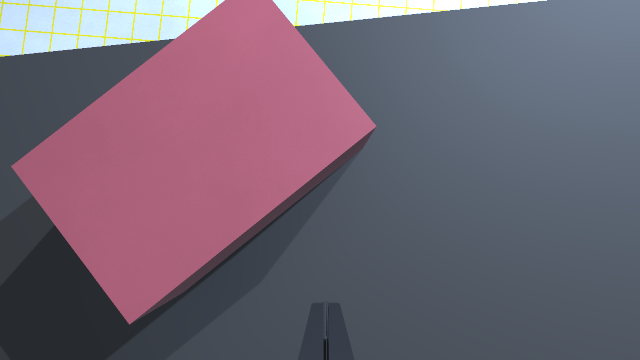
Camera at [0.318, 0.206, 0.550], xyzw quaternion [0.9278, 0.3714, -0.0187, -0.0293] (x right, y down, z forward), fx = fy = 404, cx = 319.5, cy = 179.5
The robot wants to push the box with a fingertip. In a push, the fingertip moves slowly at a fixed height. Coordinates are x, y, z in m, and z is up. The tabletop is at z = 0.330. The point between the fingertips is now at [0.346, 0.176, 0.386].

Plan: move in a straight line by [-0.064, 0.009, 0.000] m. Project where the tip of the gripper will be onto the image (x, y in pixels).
[227, 185]

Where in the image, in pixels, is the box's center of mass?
[214, 156]

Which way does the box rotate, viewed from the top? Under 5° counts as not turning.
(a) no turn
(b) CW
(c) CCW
a
